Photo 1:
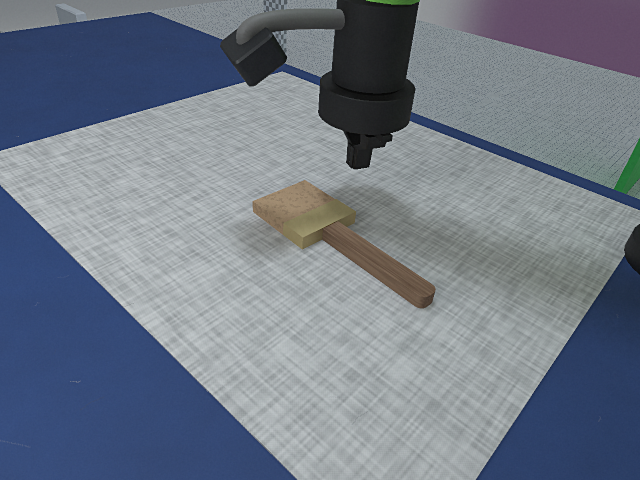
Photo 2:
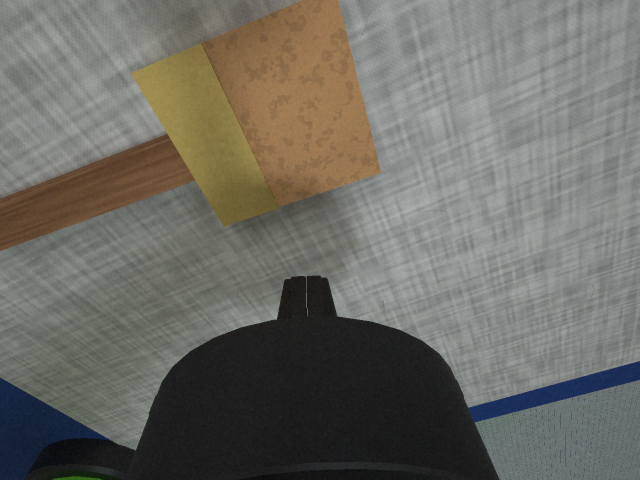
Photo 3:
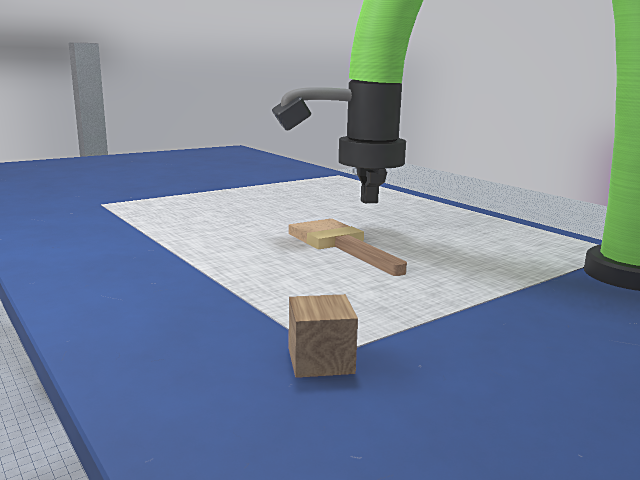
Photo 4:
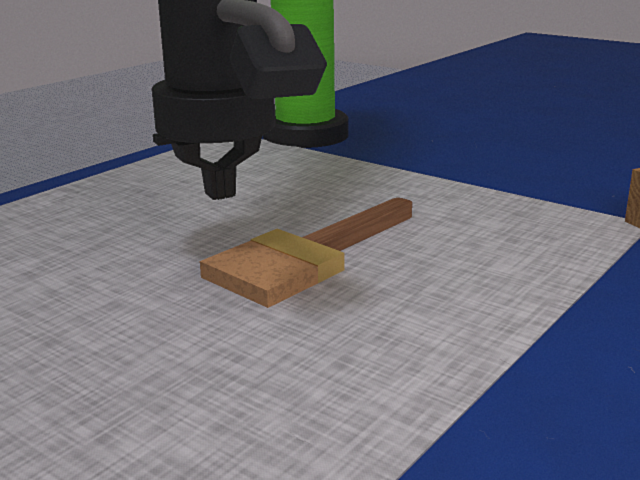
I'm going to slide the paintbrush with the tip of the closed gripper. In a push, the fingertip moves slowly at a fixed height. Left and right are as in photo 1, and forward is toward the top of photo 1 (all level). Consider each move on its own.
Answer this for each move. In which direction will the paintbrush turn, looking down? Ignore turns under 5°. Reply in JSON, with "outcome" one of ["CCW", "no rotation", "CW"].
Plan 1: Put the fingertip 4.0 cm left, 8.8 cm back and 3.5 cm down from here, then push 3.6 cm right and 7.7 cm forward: {"outcome": "CCW"}
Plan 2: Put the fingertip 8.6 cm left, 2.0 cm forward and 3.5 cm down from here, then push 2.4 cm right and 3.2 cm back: {"outcome": "no rotation"}
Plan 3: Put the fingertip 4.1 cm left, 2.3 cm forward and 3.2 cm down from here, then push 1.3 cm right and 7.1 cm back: {"outcome": "CCW"}
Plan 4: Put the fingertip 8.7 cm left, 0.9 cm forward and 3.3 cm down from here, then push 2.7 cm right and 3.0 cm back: {"outcome": "no rotation"}
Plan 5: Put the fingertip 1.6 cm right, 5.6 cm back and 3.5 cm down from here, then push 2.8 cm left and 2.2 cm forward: {"outcome": "CCW"}
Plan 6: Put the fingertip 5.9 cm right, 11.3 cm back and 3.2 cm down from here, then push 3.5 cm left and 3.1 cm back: {"outcome": "CW"}
